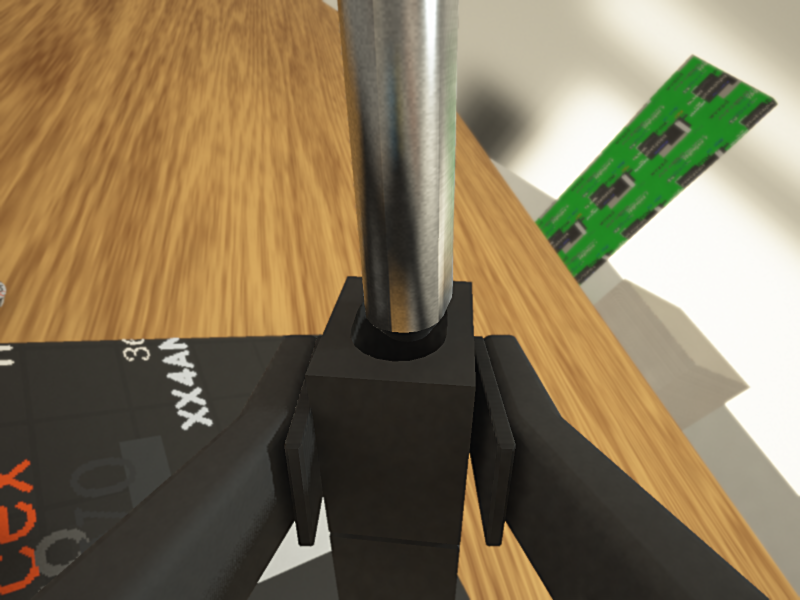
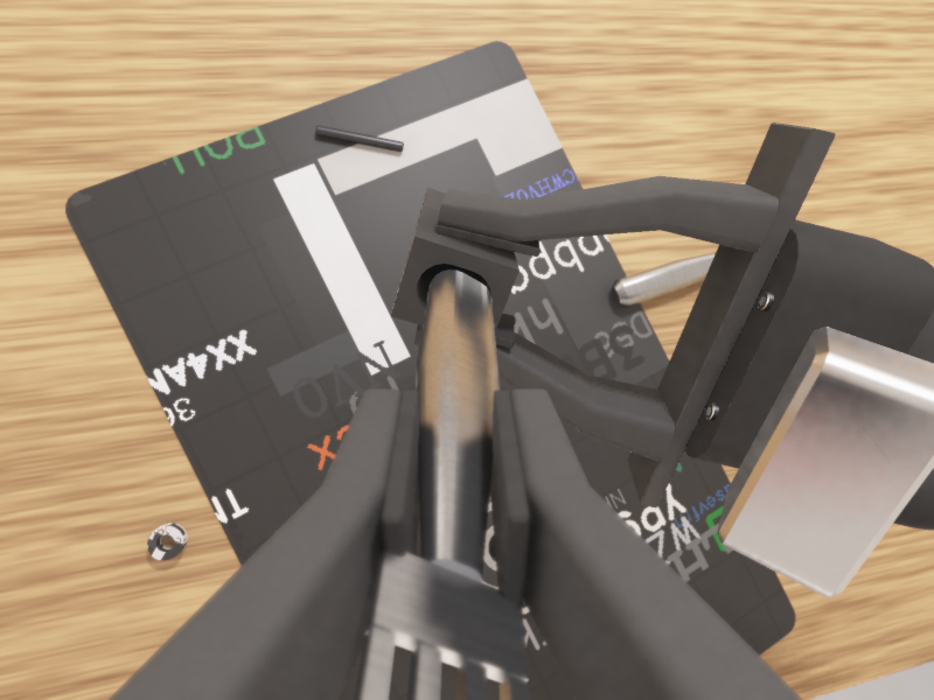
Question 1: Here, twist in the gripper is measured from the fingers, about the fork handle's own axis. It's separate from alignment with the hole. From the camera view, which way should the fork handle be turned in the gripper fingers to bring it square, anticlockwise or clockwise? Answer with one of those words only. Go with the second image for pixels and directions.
anticlockwise

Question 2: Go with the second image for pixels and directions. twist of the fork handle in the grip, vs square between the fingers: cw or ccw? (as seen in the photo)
cw

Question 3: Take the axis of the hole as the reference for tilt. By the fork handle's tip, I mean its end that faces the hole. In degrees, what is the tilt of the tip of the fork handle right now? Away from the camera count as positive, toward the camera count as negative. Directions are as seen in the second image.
-2°

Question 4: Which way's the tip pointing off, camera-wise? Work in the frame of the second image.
Toward the camera.

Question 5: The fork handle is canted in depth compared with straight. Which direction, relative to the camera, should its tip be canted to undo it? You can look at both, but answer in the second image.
Away from the camera

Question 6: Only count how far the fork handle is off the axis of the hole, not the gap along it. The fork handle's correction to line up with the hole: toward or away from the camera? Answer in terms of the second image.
Away

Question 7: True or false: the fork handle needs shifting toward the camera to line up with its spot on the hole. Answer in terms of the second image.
False

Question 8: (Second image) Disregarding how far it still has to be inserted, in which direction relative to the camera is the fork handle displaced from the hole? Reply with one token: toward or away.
toward

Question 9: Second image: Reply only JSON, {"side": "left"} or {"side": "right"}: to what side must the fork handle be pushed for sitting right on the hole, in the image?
{"side": "left"}

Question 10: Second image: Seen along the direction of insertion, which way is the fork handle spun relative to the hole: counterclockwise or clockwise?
It's spun clockwise.

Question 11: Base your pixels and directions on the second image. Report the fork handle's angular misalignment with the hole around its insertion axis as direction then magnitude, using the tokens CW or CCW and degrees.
CW 12
